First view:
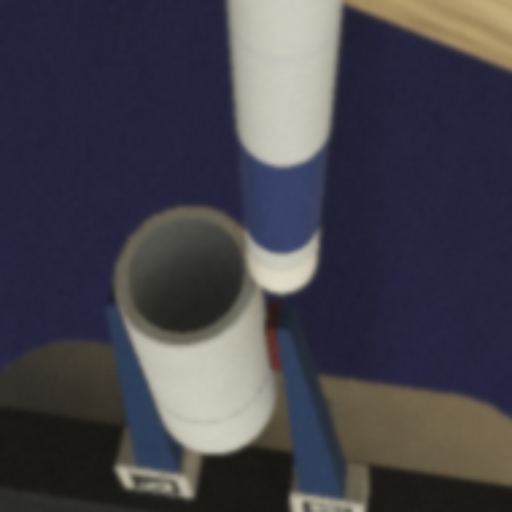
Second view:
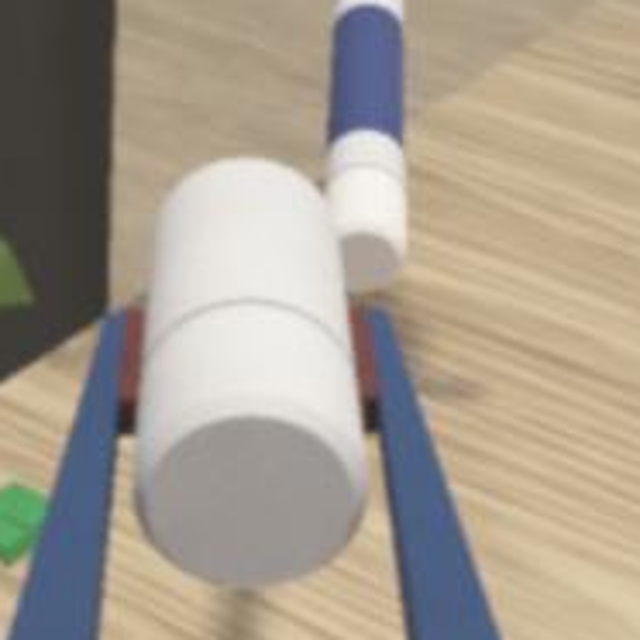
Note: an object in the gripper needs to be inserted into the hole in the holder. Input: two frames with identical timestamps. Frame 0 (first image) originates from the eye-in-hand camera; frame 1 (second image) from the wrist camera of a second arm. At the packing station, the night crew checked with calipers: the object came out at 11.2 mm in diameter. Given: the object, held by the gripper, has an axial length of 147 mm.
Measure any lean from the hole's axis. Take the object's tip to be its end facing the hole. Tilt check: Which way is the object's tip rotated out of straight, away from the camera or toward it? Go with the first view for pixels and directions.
The tip is rotated 9° away from the camera.
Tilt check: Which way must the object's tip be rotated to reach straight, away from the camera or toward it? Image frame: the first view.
The tip must be rotated 9° toward the camera.
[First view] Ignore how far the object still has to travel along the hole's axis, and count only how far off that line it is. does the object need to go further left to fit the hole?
yes
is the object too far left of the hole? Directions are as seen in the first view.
no
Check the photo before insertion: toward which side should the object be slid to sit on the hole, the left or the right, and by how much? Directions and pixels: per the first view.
The left, 15.6 mm
